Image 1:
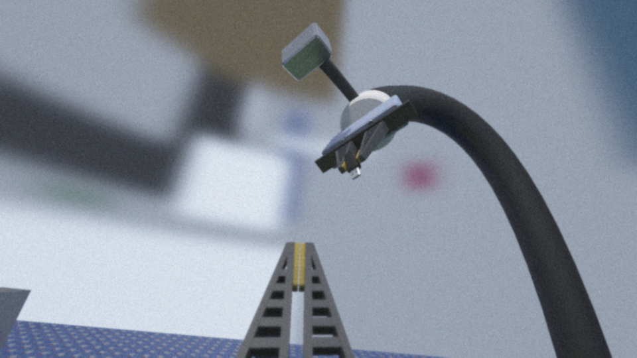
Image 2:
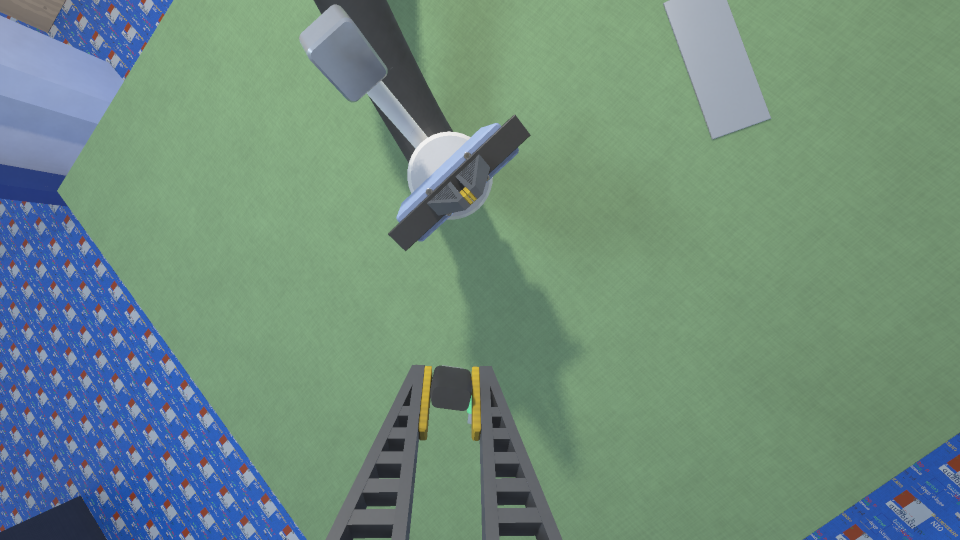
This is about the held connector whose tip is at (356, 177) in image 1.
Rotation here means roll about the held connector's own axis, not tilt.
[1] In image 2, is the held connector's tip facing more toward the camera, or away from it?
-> away

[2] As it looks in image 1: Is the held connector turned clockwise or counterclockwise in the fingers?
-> counterclockwise
